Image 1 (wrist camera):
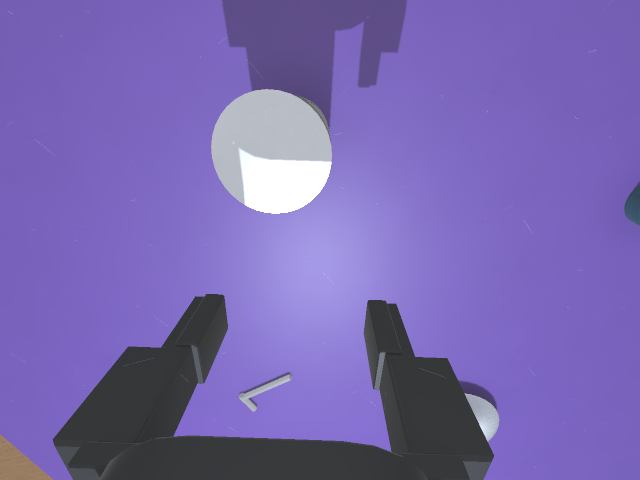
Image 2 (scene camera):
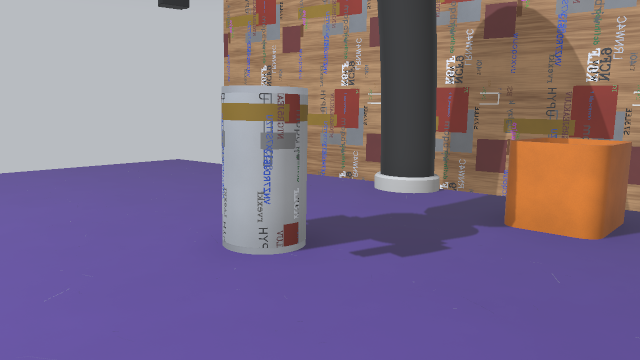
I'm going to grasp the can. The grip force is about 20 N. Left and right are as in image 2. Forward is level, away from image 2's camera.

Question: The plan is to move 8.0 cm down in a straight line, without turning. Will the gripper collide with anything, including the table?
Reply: No.
